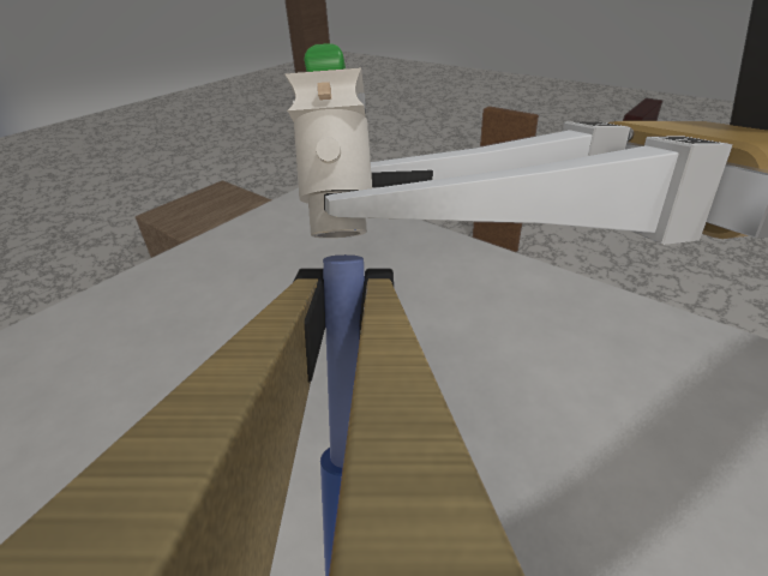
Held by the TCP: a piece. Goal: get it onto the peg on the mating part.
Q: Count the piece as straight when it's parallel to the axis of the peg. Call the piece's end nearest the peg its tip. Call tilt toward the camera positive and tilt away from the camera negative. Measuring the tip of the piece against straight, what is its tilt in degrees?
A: +17°
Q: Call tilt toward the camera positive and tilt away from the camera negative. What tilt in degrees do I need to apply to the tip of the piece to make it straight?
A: -17°
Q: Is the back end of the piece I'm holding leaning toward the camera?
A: No.
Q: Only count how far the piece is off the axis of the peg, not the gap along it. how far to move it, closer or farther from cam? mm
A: closer, 3.7 mm
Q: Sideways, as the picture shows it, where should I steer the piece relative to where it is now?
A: Further right
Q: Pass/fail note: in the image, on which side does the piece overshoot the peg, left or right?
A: Left
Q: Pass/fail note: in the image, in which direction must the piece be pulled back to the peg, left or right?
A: Right
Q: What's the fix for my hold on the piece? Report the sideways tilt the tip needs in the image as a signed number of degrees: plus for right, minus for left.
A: -3°
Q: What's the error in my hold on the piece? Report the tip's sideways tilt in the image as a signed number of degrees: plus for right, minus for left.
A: 3°
